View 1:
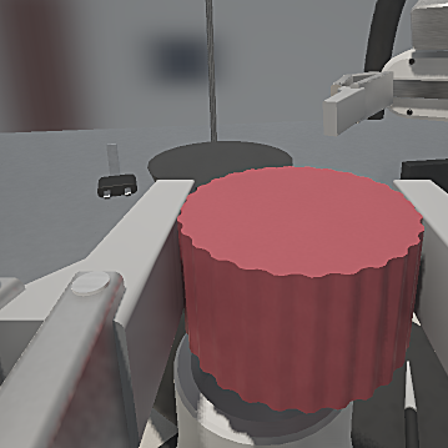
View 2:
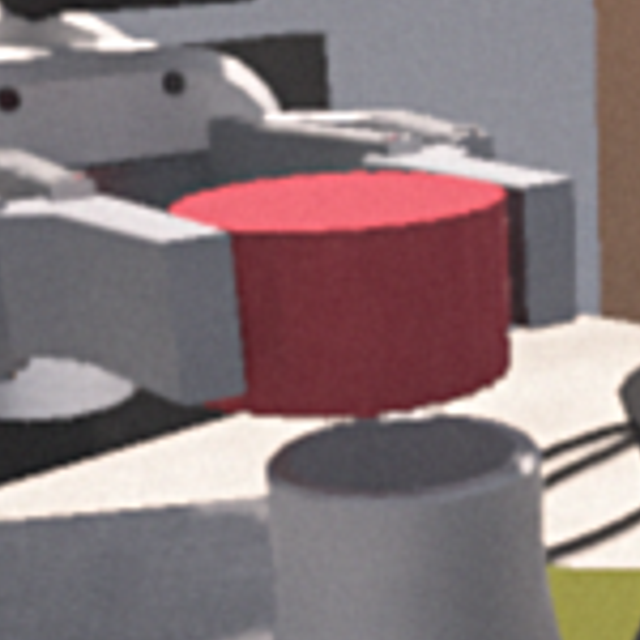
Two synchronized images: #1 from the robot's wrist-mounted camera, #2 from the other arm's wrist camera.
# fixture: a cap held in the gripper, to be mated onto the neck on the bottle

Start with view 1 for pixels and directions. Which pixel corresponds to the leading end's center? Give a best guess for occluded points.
[295, 310]
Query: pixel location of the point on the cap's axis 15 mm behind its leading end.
[296, 254]
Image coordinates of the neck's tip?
[264, 350]
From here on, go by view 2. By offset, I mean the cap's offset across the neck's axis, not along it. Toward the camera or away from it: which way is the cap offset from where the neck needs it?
Toward
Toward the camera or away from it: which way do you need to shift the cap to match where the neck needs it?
Away
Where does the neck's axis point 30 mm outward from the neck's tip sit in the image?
[390, 266]
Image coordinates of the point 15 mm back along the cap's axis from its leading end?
[343, 277]
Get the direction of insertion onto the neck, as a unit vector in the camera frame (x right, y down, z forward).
[0.05, 0.93, 0.37]
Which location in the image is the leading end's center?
[350, 373]
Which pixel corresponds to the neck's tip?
[403, 451]
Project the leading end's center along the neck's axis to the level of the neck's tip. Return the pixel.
[357, 458]
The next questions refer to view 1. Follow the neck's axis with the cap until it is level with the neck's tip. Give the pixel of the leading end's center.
[293, 358]
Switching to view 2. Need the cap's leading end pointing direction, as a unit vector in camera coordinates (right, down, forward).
[0.04, 0.93, 0.36]
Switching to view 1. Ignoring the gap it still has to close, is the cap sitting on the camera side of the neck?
Yes
